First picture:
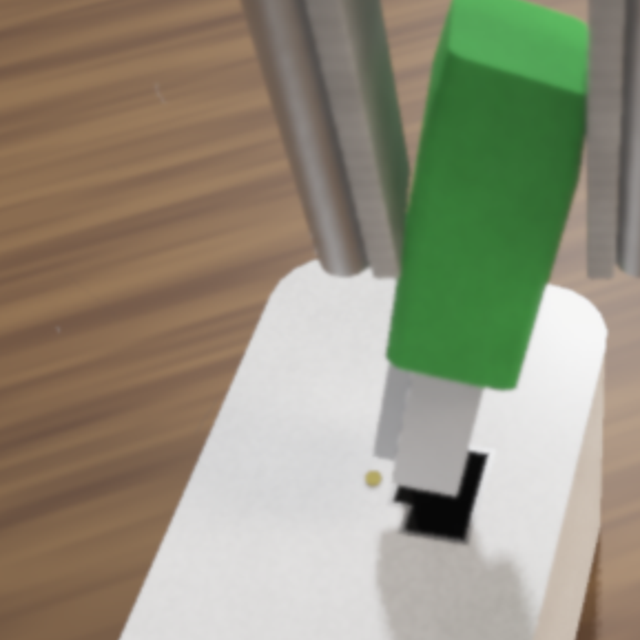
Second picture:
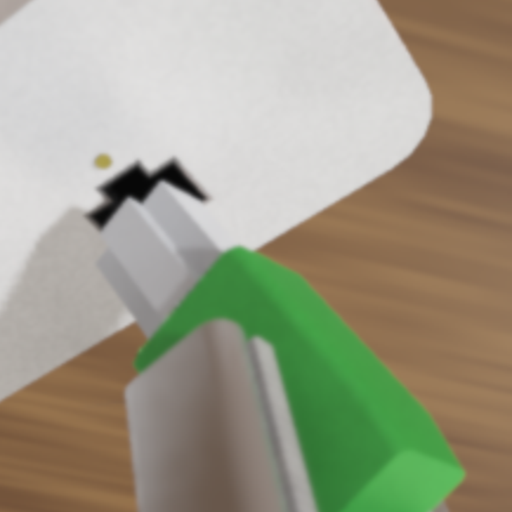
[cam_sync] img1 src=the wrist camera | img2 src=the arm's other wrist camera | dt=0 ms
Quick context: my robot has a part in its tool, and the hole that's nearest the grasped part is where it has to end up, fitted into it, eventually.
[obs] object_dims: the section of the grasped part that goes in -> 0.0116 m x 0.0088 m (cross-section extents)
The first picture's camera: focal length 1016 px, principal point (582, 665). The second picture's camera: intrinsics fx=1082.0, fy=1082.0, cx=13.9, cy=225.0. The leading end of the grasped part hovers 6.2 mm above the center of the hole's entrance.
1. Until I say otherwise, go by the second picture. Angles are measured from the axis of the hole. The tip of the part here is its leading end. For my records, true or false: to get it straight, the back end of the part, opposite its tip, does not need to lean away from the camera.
True
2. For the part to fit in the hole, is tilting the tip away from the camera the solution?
Yes
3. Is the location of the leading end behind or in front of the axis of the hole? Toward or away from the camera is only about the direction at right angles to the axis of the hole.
In front
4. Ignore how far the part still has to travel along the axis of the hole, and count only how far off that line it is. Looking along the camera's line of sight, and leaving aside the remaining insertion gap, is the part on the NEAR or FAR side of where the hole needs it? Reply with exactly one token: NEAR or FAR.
NEAR
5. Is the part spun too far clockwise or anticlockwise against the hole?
anticlockwise
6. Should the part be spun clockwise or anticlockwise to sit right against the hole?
clockwise
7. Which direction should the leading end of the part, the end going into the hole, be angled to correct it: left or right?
right
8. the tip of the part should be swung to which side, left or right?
right
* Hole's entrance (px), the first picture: (447, 491)
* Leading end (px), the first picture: (427, 453)
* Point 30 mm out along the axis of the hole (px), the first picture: (404, 281)
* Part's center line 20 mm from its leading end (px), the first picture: (465, 285)
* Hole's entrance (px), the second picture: (148, 207)
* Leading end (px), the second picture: (146, 231)
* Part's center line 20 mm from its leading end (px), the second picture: (242, 351)
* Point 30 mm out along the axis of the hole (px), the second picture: (180, 399)
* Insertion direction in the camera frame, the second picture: [0.00, -0.61, 0.80]
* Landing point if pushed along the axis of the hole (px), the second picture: (141, 198)
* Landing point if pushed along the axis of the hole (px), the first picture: (434, 488)
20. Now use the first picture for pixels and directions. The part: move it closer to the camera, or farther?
Closer
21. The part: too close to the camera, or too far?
Too far
